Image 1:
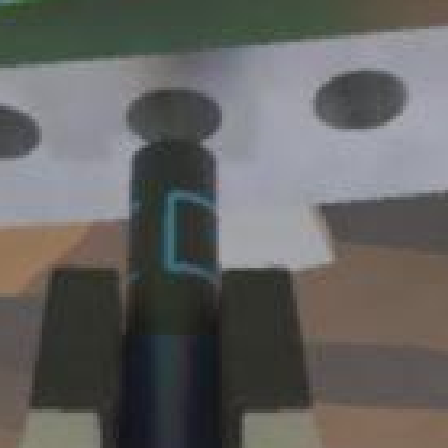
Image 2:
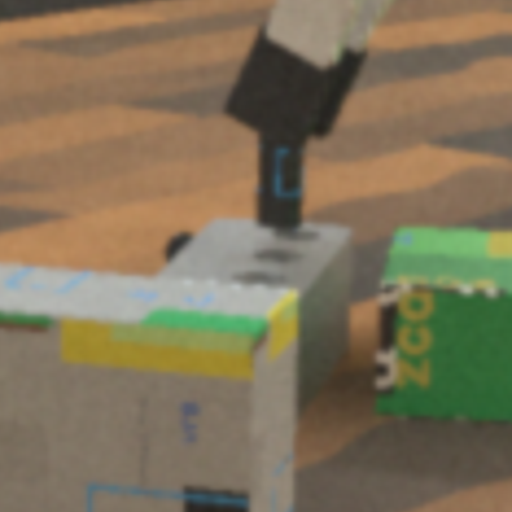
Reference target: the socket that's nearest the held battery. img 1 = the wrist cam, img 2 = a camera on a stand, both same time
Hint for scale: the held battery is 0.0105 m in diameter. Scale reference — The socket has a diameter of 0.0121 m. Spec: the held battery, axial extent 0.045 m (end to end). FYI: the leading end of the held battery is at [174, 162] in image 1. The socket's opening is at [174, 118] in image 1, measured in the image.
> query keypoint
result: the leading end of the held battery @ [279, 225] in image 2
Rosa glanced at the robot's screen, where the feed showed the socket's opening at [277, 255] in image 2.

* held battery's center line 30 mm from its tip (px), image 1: [171, 389]
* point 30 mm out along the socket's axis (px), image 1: [173, 333]
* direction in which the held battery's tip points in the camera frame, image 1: [0.01, -0.69, 0.73]
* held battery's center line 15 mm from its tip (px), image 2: [281, 159]
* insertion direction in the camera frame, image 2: [-0.04, 0.92, 0.39]
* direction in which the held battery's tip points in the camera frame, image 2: [-0.05, 0.92, 0.39]
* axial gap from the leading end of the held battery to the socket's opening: 0.0069 m
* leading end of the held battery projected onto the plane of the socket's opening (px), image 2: [278, 255]
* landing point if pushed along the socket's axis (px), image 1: [174, 118]
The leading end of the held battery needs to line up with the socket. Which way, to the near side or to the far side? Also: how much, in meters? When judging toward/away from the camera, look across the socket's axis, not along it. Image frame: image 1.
far side, 0.0001 m
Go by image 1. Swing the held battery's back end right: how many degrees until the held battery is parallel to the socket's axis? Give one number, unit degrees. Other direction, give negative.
0
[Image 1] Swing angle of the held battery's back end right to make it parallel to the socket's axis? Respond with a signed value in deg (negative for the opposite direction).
0
